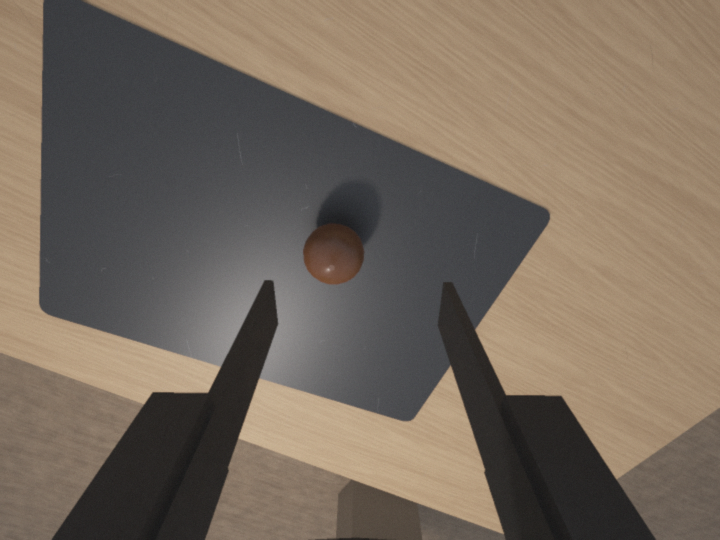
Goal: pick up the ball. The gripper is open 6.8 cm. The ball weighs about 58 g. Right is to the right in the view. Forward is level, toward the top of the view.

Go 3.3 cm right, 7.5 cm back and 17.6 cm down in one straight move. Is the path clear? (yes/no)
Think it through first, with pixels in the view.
Path of the gripper's tip: (358, 303) to (393, 271)
Height above the table: 20.8 cm to 3.2 cm
After 17.2 cm, a finger hits the ball at (349, 263).
Answer: no
